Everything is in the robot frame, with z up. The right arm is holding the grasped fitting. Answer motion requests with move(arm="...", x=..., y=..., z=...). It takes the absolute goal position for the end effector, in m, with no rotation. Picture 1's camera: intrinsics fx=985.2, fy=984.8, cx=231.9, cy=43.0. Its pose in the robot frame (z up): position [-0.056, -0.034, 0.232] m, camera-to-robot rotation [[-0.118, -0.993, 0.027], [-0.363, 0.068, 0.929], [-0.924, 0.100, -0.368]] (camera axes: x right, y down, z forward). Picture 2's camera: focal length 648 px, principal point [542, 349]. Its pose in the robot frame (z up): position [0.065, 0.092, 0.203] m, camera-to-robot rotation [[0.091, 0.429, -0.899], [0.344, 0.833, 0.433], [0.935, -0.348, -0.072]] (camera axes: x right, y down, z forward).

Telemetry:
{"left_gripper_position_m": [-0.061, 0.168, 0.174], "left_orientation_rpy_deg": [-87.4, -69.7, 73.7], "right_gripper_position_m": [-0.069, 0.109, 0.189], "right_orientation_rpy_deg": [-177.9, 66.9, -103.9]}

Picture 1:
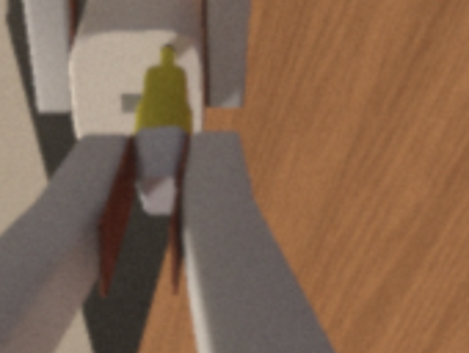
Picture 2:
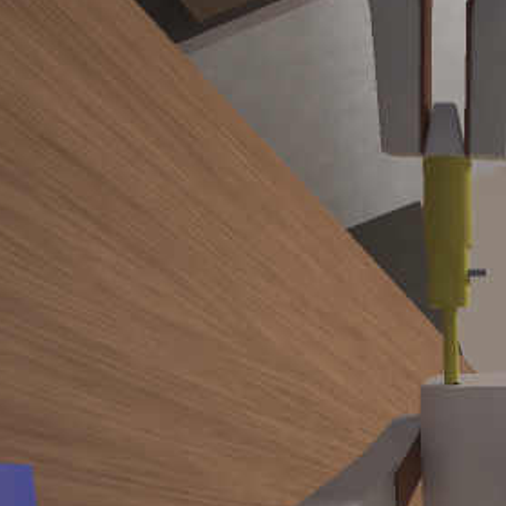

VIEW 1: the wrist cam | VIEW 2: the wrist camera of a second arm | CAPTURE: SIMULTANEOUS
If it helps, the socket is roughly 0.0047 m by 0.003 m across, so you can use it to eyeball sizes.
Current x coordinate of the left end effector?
-0.061
